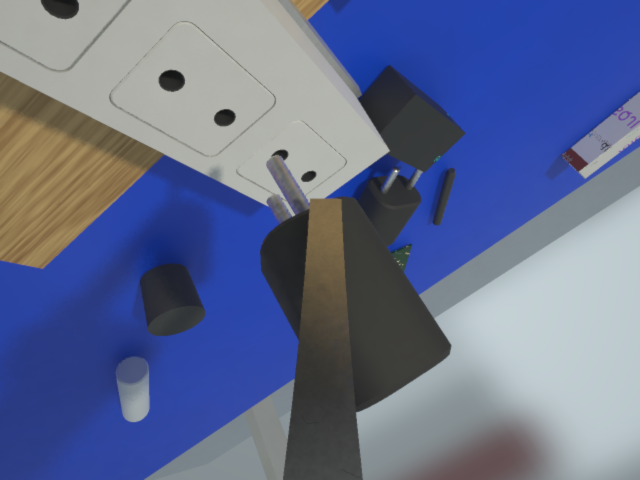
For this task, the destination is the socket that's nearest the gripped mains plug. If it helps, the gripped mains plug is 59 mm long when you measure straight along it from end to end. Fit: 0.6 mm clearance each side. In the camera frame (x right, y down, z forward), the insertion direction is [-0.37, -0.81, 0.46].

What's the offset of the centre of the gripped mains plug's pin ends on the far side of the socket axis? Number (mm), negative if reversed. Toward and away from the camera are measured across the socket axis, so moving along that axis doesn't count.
10.2
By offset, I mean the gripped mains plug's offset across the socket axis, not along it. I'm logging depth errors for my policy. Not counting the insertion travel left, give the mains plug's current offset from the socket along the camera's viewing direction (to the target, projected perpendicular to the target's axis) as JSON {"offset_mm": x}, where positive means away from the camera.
{"offset_mm": 10.2}
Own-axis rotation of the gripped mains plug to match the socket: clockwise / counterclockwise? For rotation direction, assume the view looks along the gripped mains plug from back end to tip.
counterclockwise
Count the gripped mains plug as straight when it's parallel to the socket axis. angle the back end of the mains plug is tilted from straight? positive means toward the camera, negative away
-10°
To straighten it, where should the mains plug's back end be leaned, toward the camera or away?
It should be leaned toward the camera.
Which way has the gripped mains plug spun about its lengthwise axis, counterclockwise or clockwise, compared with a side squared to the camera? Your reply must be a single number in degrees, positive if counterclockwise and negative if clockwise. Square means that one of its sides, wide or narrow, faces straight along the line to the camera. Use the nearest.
-16
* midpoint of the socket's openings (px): [200, 100]
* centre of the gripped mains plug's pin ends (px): [272, 180]
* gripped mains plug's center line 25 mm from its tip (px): [318, 258]
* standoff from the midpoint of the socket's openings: 25.7 mm
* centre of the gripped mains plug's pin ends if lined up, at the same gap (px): [224, 170]
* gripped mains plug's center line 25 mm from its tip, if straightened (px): [305, 258]
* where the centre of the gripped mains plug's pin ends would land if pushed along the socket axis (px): [245, 115]
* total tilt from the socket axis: 12°
